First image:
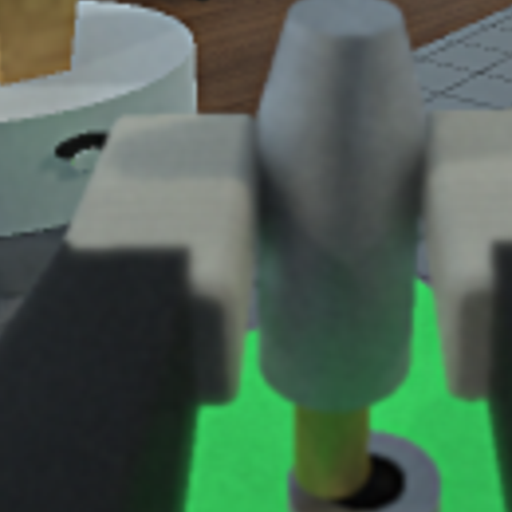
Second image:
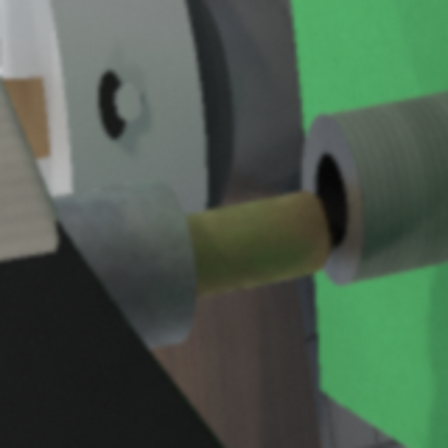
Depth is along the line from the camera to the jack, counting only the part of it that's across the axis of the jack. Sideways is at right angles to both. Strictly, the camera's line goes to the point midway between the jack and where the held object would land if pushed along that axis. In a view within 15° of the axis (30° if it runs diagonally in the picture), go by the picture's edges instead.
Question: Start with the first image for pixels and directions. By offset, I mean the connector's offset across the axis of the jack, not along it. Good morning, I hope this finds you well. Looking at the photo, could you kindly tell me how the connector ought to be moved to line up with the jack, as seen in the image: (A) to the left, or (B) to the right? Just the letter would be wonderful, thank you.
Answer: B

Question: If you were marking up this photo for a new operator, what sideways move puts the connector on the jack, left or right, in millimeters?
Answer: Right, 2.5 mm

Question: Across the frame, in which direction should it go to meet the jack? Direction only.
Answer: right

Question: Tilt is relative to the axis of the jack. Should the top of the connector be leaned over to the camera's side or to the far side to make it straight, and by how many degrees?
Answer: To the far side, 5 degrees.

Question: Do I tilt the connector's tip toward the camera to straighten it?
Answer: Yes.

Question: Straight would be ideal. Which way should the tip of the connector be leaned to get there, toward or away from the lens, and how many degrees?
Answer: Toward the lens, 5°

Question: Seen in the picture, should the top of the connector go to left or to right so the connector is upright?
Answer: left

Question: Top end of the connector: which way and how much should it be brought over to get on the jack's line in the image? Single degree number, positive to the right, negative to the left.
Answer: -2°
